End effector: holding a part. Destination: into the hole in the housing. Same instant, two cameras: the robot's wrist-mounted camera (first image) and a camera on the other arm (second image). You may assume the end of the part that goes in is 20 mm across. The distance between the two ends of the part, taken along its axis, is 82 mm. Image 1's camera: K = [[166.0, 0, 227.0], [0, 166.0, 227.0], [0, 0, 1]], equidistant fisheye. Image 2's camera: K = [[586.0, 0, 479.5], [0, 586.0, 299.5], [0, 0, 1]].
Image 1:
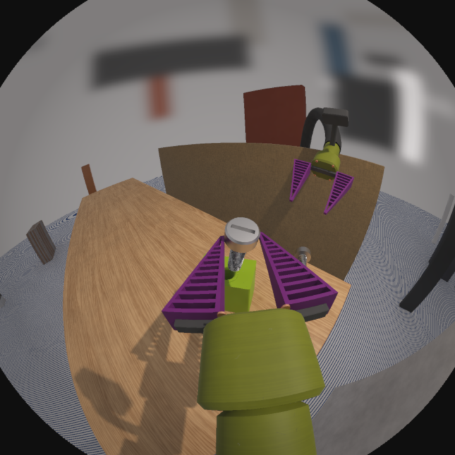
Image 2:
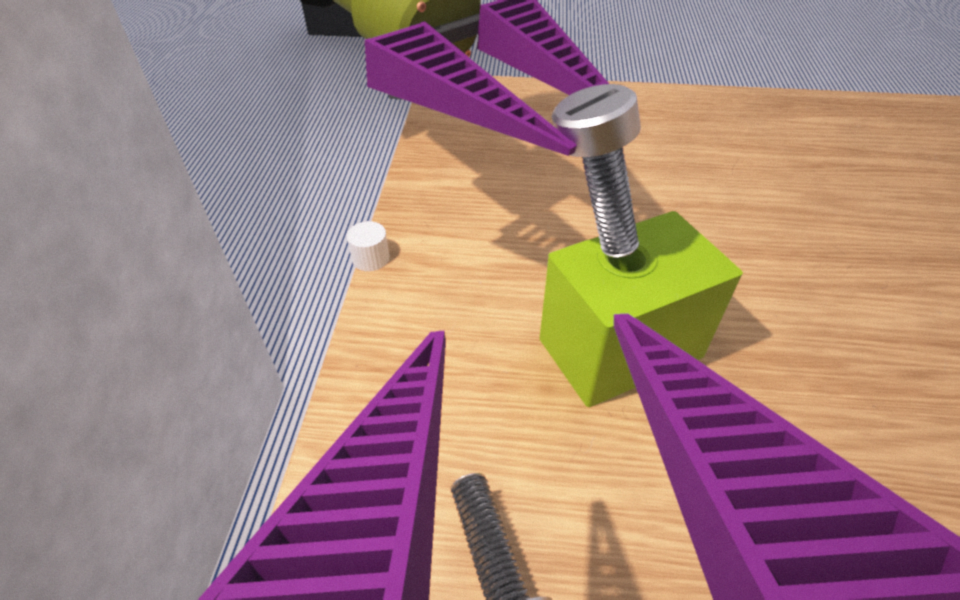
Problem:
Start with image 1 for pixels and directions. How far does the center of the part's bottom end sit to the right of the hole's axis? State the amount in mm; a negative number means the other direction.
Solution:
11.5

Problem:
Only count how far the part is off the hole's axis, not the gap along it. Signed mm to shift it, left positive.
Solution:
11.5 mm

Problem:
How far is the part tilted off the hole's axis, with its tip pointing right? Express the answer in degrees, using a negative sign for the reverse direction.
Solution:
-7

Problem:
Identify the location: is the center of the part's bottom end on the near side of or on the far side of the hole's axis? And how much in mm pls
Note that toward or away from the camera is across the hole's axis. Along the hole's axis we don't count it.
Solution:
far side, 0.6 mm

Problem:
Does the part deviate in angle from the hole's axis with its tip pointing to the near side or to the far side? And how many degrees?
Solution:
far side, 17°

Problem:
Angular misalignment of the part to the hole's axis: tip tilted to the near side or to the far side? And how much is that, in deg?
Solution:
far side, 17°
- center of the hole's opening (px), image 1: (227, 273)
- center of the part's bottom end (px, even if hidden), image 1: (234, 265)
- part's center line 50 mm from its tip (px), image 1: (239, 246)
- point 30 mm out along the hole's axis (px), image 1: (225, 259)
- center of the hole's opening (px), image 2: (627, 255)
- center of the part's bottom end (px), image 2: (620, 246)
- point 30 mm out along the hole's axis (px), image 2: (637, 213)
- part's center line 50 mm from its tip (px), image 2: (604, 164)
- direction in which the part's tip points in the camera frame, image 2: [0.30, 0.73, 0.61]
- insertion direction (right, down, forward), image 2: [0.00, 0.67, 0.74]
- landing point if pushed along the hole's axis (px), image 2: (615, 266)
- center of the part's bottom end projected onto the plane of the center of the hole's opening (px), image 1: (234, 272)
